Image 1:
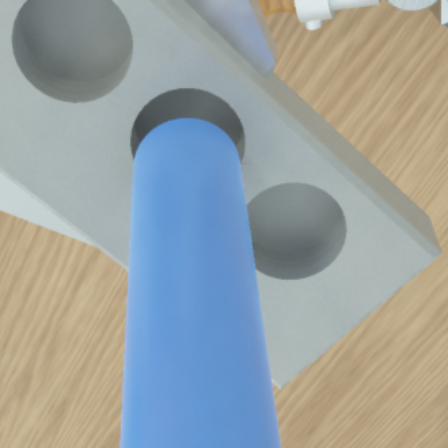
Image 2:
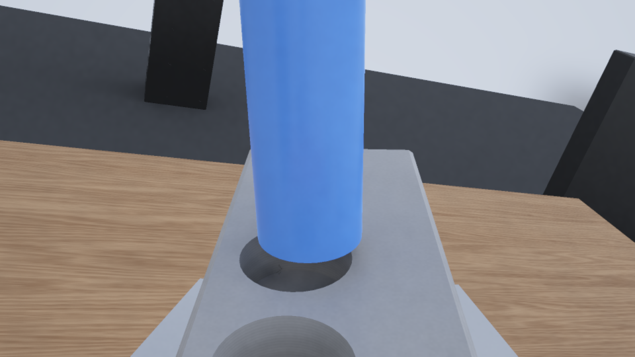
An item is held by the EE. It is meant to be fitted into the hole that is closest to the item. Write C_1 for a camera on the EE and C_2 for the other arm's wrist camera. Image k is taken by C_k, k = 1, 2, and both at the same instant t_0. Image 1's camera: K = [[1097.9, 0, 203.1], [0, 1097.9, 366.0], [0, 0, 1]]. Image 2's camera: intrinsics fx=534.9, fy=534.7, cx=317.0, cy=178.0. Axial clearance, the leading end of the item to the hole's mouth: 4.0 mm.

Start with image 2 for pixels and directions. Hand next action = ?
Move the item 2.9 mm left and 2.2 mm closer to the camera. Then guide it straight in.
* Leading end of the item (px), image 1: [187, 168]
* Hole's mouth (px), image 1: [187, 143]
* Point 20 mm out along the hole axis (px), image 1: [185, 187]
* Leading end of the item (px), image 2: [309, 233]
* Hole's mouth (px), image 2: [296, 256]
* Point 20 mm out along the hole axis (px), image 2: [294, 168]
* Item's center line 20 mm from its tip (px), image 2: [307, 142]
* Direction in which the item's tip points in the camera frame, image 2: [0.02, 0.91, 0.42]
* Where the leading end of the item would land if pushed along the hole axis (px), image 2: [309, 250]
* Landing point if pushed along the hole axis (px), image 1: [187, 160]
